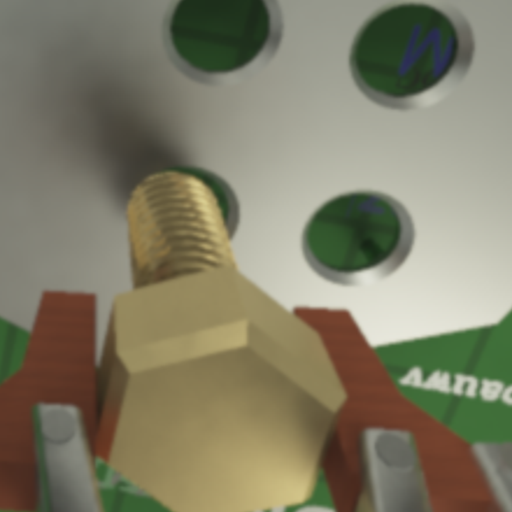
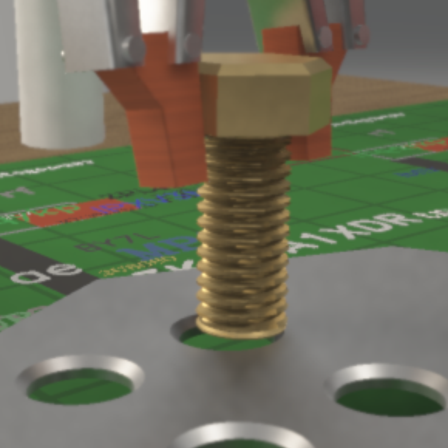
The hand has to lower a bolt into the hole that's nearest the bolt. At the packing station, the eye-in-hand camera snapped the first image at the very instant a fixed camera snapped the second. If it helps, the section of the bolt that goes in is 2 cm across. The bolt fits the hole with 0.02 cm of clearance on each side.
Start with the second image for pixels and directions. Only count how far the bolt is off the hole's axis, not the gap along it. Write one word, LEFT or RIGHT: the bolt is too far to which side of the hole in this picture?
RIGHT
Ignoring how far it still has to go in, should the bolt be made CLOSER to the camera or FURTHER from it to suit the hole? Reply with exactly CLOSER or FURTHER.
CLOSER
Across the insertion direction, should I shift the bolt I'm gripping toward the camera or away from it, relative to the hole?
I should shift it toward the camera.
